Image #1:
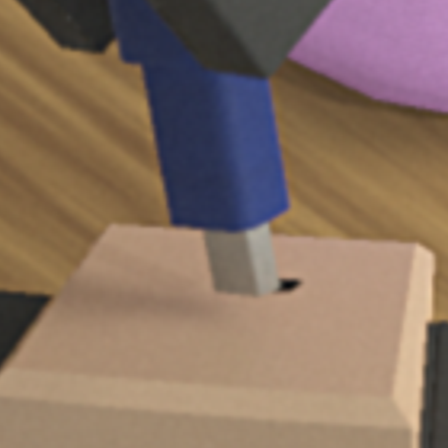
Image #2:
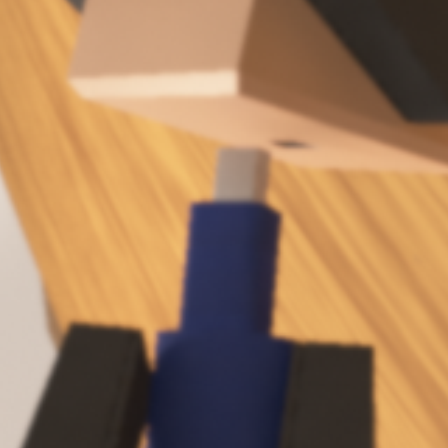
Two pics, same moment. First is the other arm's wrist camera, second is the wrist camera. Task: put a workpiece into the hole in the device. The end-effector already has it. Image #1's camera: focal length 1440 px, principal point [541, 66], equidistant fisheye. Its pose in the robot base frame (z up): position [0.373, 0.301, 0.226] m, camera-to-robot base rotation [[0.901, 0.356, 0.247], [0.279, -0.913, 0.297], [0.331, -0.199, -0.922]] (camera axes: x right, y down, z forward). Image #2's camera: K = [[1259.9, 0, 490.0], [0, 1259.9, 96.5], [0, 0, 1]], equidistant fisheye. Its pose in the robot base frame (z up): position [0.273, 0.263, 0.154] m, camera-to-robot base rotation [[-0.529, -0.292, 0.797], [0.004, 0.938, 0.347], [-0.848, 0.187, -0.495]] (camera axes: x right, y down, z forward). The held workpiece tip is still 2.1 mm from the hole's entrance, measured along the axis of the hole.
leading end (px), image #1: [244, 289]
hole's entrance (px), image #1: [260, 284]
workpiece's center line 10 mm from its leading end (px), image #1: [221, 168]
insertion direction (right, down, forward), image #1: [-0.06, 0.97, 0.24]
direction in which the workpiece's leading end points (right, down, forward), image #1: [0.12, 0.97, 0.23]
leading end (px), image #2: [242, 149]
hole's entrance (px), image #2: [291, 144]
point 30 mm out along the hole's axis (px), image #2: [236, 426]
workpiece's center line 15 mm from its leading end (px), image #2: [228, 295]
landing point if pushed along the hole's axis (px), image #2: [246, 129]
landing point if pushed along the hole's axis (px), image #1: [244, 314]
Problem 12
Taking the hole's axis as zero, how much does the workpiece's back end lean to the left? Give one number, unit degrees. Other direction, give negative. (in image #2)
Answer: -6.2
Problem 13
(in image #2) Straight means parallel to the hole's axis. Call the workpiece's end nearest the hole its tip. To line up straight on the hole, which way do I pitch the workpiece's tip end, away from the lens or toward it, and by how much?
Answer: Toward the lens, 7.9°
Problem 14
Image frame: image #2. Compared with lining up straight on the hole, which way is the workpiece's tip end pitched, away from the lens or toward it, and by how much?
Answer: Away from the lens, 7.9°
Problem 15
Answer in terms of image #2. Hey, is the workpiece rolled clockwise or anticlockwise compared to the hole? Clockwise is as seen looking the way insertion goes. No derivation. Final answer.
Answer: clockwise
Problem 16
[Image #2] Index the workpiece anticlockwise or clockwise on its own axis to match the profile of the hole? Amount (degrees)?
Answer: anticlockwise, 27.9°
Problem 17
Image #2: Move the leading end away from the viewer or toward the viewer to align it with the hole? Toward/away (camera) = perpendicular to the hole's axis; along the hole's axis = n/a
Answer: away
